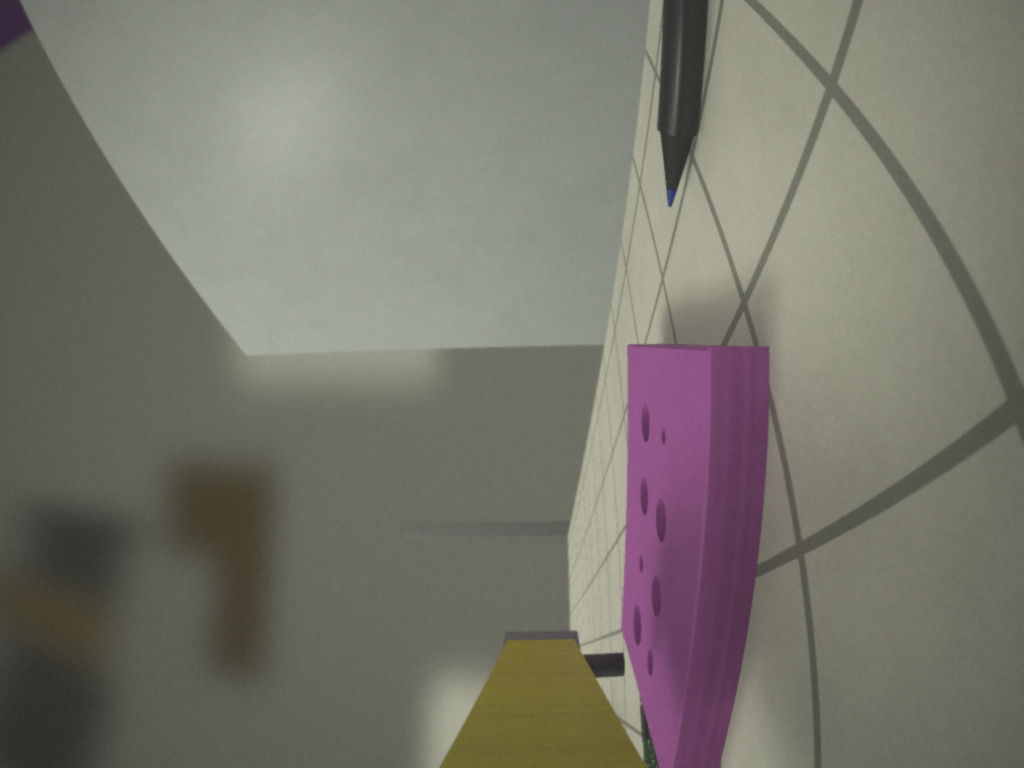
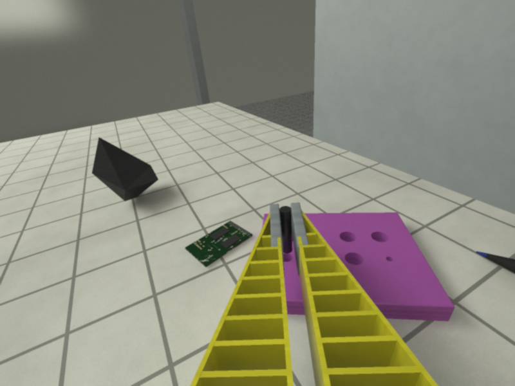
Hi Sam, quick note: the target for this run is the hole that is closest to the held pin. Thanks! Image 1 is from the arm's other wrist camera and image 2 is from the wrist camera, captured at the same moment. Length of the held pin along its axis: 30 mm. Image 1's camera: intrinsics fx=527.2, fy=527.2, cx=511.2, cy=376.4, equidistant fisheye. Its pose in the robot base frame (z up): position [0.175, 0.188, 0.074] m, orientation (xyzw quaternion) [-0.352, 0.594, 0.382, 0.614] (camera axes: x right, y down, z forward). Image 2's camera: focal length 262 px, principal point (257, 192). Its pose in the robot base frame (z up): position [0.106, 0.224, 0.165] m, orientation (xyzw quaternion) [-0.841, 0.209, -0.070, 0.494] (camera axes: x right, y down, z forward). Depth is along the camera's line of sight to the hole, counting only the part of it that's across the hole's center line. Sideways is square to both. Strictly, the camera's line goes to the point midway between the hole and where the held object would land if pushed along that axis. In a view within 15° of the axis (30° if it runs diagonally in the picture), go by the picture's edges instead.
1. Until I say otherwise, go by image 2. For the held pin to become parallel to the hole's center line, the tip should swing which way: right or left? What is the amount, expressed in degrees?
0°
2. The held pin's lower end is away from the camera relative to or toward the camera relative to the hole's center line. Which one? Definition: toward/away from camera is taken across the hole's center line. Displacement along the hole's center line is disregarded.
Toward
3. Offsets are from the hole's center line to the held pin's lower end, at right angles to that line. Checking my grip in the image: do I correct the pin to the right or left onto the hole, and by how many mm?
Left, 1 mm
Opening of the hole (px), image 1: (650, 662)
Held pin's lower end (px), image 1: (623, 664)
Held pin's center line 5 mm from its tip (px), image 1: (604, 665)
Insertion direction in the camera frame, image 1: [1.00, -0.02, -0.05]
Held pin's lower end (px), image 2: (287, 249)
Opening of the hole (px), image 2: (286, 257)
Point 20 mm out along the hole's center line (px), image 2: (285, 232)
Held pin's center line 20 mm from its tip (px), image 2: (285, 223)
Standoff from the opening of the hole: 7 mm
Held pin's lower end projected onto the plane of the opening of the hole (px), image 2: (287, 258)
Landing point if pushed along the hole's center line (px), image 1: (650, 662)
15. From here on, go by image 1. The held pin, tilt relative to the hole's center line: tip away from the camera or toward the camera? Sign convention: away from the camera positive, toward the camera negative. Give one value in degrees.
0
